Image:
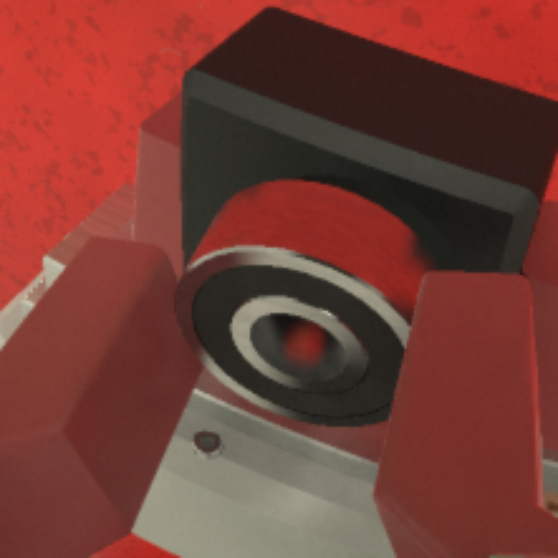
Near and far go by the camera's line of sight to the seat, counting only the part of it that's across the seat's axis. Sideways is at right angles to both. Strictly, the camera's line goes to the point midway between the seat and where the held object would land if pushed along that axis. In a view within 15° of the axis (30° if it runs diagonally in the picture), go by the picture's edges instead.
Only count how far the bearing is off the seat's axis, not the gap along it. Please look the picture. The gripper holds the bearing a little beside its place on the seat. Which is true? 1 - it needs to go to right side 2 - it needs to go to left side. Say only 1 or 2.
1

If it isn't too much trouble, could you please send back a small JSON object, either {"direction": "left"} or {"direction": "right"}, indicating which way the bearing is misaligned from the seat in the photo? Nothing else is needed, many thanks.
{"direction": "left"}

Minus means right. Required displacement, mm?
-2.7 mm

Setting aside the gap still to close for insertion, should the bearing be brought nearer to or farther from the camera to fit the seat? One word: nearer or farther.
farther

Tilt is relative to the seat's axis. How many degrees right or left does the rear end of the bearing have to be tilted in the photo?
8° left.
